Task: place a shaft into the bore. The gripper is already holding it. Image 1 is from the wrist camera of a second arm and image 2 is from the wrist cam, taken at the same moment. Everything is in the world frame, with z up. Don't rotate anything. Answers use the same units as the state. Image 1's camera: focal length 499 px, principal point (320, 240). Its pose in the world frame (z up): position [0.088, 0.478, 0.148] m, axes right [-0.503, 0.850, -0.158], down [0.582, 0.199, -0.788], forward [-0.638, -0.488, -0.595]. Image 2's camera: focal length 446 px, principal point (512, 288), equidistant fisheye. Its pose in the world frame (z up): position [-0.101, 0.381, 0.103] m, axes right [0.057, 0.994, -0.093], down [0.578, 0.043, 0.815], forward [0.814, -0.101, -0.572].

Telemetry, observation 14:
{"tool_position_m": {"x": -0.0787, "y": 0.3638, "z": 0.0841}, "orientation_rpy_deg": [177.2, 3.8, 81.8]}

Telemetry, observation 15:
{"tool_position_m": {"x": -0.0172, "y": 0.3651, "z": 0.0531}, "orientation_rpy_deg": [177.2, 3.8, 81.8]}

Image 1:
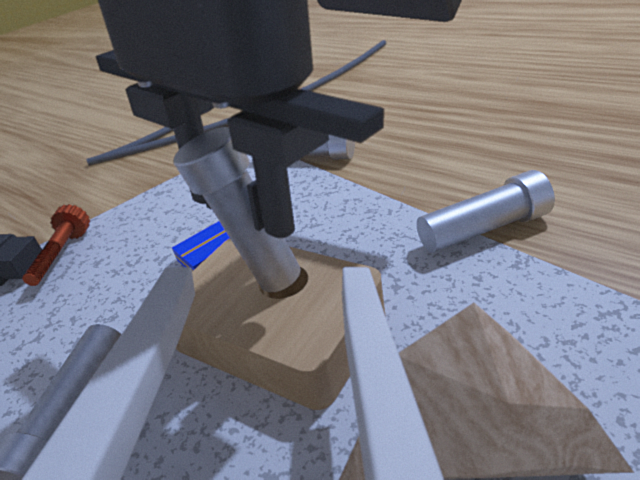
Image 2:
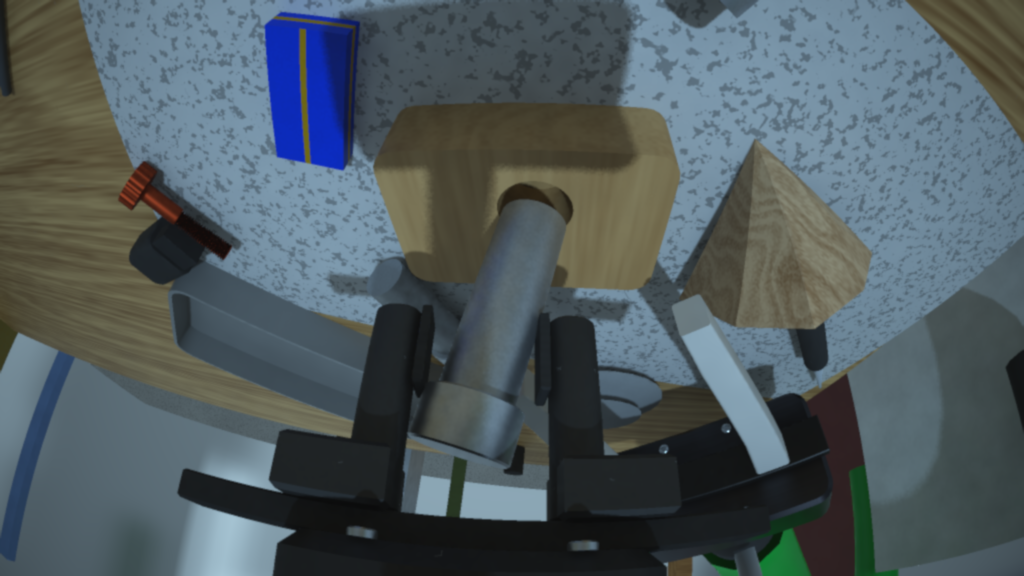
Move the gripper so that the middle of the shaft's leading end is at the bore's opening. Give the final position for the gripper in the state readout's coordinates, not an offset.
{"x": -0.0182, "y": 0.3652, "z": 0.0498}
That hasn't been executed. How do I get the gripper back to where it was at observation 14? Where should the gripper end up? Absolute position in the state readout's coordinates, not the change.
{"x": -0.0787, "y": 0.3638, "z": 0.0841}
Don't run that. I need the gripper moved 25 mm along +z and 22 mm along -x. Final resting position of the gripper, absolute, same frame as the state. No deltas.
{"x": -0.0392, "y": 0.3651, "z": 0.0781}
